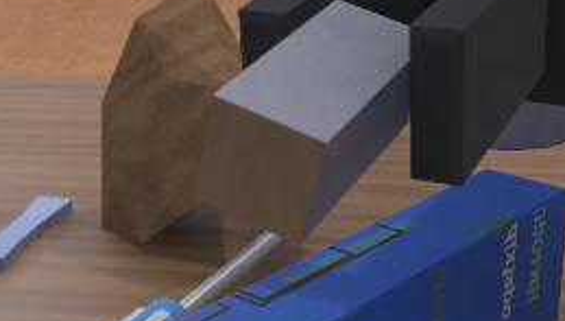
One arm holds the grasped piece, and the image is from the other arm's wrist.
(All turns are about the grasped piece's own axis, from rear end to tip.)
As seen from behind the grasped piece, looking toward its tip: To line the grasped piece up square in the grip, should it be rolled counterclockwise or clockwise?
Clockwise
